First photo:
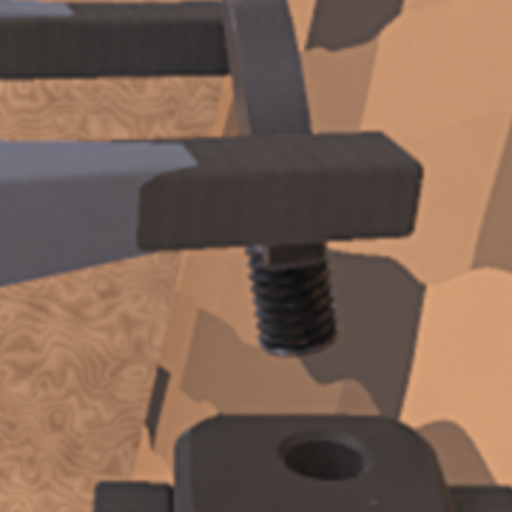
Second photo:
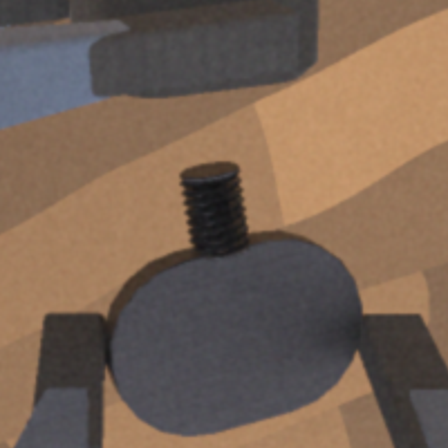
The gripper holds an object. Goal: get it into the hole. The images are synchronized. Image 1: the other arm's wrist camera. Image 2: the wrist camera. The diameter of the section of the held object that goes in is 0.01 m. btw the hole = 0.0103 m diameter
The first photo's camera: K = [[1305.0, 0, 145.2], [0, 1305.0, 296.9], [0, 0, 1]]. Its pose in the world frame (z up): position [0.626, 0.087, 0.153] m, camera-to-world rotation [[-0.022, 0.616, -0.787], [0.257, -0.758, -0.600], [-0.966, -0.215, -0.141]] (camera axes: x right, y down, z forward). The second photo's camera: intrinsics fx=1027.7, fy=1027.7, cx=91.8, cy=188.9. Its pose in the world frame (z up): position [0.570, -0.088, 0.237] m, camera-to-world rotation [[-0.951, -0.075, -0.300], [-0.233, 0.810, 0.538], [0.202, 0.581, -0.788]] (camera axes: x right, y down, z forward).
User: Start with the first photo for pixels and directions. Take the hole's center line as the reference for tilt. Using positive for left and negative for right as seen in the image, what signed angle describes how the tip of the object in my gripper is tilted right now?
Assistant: -10°
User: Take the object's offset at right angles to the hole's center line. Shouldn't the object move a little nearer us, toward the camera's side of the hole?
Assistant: No
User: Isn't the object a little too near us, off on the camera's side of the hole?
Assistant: Yes
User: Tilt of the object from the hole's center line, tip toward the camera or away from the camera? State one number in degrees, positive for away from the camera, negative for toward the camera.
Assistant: -4
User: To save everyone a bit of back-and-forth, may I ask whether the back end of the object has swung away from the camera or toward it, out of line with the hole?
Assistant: Away
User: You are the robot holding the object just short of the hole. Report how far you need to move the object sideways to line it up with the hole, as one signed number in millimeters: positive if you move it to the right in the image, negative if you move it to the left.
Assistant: +4 mm
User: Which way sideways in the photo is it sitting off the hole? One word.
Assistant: left
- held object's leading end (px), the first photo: (298, 342)
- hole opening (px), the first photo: (325, 454)
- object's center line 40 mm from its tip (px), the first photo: (254, 12)
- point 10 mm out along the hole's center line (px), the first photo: (329, 385)
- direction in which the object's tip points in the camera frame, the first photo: [0.16, 0.93, 0.33]
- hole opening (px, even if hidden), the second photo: (205, 58)
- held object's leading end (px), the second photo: (208, 169)
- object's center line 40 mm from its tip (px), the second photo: (244, 399)
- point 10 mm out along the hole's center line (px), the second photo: (206, 119)
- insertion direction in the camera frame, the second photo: [-0.05, -0.93, -0.38]
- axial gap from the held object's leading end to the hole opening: 1.7 cm
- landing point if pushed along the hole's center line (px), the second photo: (207, 66)
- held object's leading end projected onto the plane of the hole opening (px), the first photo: (292, 459)
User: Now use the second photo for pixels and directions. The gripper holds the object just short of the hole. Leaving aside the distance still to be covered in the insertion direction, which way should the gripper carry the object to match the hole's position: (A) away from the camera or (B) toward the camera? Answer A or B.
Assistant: A
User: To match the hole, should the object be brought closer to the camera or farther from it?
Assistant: Farther
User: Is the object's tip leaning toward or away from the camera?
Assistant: It's leaning away from the camera.
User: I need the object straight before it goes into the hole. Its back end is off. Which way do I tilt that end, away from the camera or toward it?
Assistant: Away from the camera.
